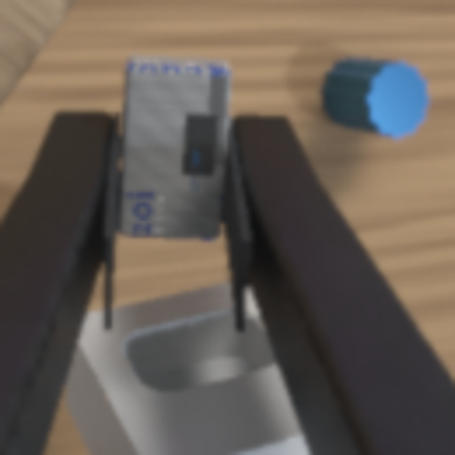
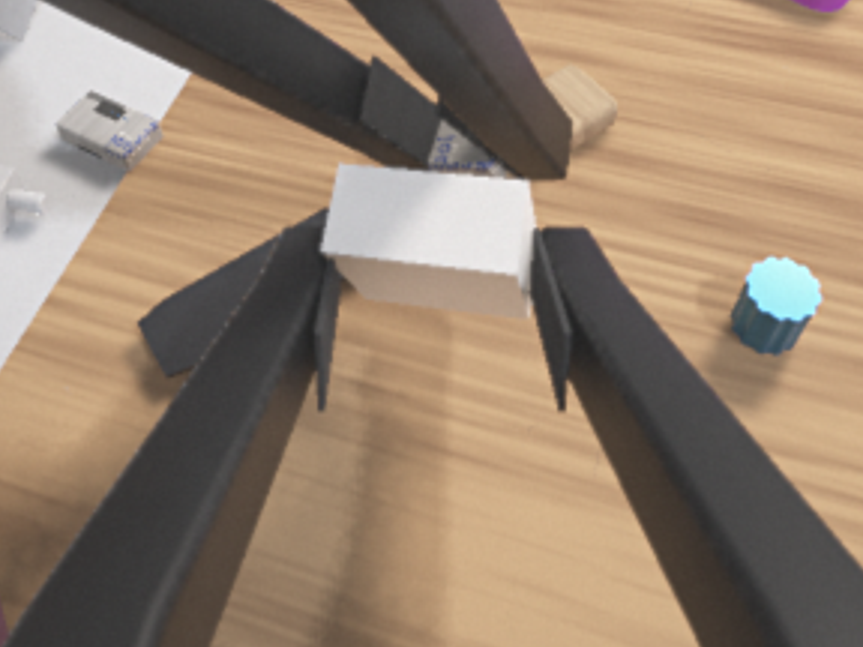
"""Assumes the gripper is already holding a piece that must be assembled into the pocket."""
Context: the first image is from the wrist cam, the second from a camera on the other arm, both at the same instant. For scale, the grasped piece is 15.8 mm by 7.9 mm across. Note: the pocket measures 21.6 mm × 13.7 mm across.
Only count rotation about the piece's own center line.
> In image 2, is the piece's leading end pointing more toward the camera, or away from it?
toward
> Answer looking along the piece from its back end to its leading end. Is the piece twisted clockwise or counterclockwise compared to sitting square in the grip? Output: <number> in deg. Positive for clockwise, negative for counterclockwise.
0
